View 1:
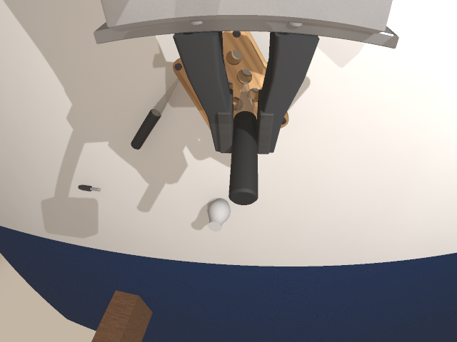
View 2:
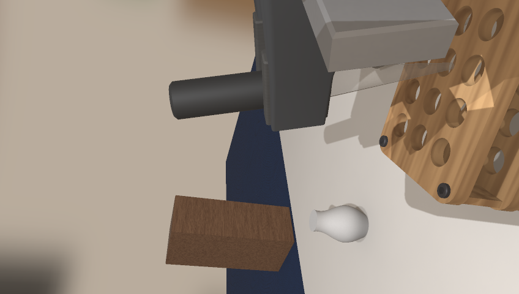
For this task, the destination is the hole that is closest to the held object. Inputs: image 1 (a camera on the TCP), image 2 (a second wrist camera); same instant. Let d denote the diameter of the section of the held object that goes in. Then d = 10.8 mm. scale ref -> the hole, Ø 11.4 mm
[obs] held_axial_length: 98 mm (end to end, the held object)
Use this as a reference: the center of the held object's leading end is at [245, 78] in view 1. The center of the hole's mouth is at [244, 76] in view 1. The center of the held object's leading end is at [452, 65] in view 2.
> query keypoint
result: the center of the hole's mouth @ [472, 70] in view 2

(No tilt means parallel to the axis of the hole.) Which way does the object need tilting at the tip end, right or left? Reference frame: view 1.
Right
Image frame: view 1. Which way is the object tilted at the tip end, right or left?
Left
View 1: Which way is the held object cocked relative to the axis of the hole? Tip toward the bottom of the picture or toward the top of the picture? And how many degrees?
17.3° up
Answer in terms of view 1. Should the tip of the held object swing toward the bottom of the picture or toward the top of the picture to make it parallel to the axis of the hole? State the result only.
Down
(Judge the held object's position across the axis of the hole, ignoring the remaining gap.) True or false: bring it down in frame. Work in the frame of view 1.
True
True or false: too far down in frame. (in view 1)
False
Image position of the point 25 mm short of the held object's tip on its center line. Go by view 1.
[245, 98]
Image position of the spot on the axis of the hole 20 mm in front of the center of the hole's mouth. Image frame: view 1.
[241, 83]
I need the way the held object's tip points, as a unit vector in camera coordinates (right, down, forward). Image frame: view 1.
[0.06, -0.79, 0.61]
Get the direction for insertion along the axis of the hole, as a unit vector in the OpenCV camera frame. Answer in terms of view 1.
[0.17, -0.56, 0.81]
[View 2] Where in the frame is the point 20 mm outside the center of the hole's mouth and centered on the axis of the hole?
[424, 60]
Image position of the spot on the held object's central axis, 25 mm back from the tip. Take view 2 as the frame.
[383, 74]
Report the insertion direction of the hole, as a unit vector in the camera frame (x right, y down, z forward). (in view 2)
[0.96, 0.14, 0.23]
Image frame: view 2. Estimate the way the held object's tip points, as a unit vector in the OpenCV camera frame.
[0.99, -0.13, 0.07]
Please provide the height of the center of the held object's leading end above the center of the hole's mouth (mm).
10.3
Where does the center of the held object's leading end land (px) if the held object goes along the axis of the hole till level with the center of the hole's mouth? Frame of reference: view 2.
[477, 71]
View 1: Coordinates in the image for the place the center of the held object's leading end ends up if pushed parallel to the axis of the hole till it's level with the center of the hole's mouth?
[247, 74]
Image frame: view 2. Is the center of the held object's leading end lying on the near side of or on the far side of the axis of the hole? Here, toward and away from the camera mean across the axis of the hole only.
Near side
